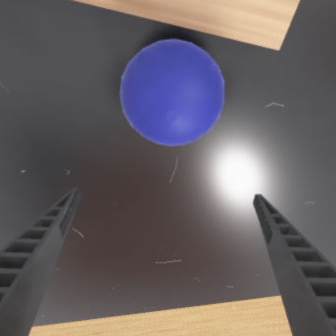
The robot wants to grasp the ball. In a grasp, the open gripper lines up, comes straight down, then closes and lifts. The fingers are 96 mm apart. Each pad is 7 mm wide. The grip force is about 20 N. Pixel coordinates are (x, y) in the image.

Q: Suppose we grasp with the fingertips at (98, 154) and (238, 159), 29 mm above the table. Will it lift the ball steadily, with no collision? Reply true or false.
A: false
